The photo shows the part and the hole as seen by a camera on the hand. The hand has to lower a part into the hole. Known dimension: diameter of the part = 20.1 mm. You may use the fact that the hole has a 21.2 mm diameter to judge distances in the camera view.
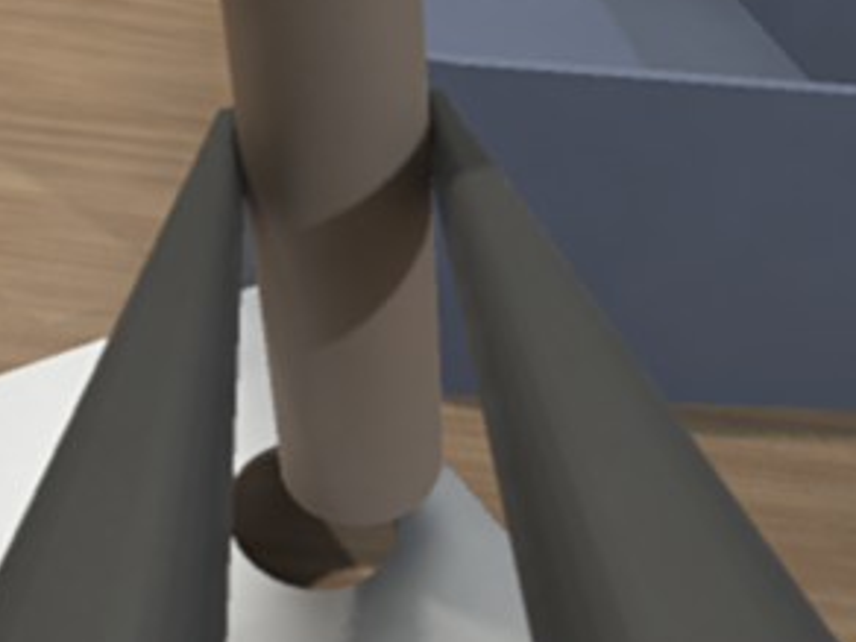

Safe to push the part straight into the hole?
No. Tilt the part's top 12° right, pivoting on its bottom. Move the part 4.9 mm left and 4.3 mm to the near side. Then guide it straight in.
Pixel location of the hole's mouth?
[312, 510]
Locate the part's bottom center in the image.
[362, 461]
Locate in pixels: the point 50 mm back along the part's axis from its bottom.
[332, 119]
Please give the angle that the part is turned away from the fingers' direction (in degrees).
90°
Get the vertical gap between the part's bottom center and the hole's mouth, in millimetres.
5.1 mm
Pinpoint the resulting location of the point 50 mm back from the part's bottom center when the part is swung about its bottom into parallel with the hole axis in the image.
[430, 122]
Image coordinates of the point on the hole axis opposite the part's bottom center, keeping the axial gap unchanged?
[317, 481]
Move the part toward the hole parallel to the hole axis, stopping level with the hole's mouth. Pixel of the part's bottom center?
[356, 490]
